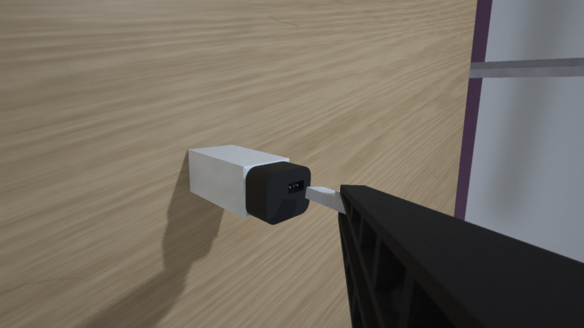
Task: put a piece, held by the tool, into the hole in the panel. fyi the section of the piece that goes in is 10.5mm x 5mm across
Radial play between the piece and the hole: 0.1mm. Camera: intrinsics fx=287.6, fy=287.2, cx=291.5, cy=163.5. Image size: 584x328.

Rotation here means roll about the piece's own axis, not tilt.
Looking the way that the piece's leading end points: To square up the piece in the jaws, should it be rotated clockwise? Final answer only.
No
